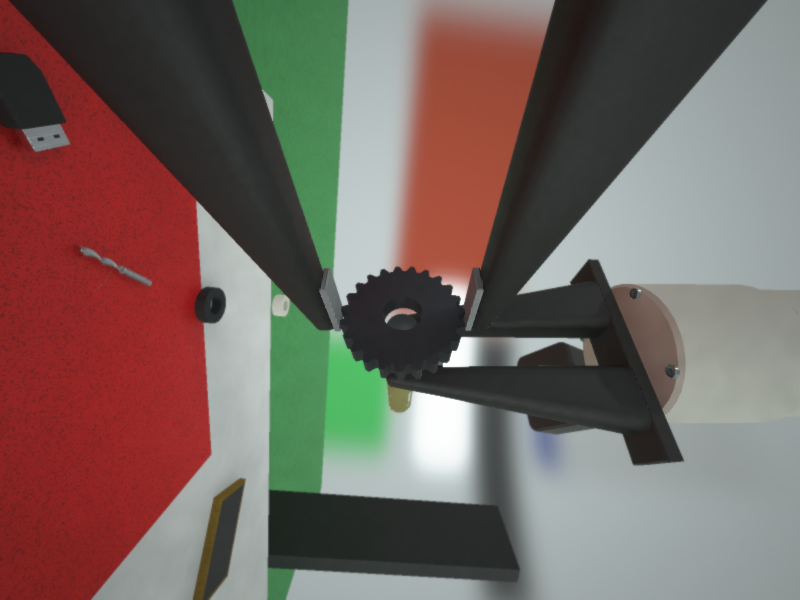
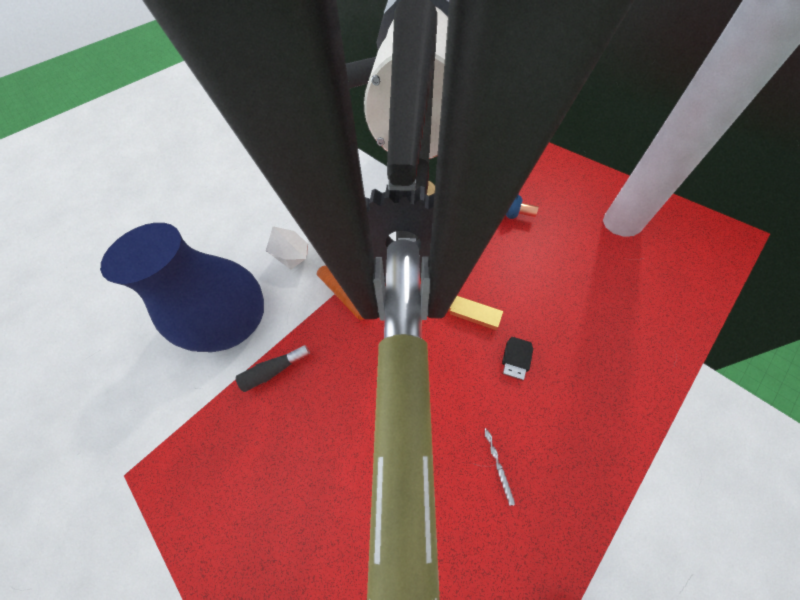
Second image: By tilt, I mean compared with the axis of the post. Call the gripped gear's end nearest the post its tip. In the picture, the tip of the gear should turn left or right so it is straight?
right
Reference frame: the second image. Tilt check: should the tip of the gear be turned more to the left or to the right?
right
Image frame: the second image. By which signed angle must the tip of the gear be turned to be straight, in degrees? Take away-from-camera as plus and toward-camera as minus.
+2°
